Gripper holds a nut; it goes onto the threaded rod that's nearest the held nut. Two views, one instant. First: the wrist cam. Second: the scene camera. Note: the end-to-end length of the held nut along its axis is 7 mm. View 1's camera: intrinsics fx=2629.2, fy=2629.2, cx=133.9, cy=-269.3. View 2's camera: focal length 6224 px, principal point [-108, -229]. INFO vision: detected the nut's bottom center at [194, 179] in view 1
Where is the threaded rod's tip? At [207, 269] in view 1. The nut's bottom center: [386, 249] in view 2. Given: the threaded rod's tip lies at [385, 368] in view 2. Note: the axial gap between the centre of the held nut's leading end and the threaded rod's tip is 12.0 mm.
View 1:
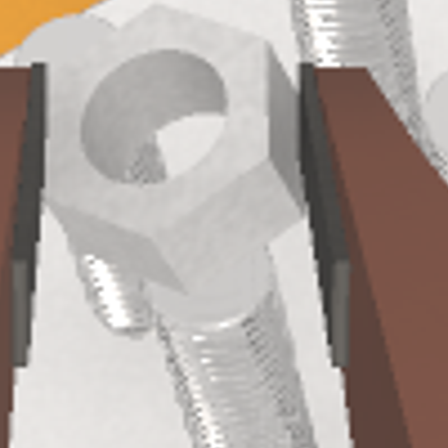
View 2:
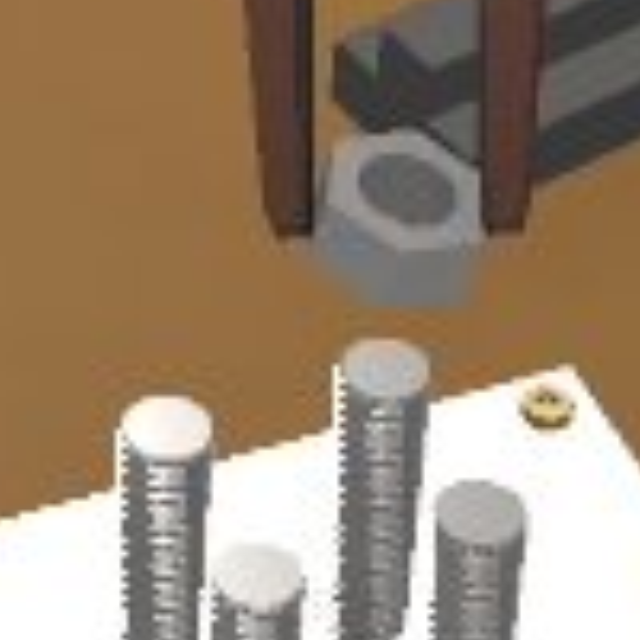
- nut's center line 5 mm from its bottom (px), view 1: [164, 133]
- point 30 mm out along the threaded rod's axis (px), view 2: [412, 92]
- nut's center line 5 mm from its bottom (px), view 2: [402, 206]
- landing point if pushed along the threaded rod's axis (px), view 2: [375, 357]
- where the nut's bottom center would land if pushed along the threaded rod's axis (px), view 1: [222, 285]
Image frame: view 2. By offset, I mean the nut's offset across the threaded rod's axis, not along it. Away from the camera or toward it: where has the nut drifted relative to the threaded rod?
Away from it
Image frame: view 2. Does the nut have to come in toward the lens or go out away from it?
in
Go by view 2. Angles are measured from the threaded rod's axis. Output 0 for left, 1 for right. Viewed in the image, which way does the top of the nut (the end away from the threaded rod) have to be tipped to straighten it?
0
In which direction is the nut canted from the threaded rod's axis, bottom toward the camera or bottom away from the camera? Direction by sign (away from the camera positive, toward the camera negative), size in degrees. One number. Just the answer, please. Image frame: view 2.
0
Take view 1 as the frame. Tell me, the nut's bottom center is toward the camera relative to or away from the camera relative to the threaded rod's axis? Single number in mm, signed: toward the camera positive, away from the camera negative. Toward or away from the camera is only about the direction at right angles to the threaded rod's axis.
1.3
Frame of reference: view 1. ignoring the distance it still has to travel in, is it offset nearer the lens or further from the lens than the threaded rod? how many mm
nearer the lens, 1.3 mm
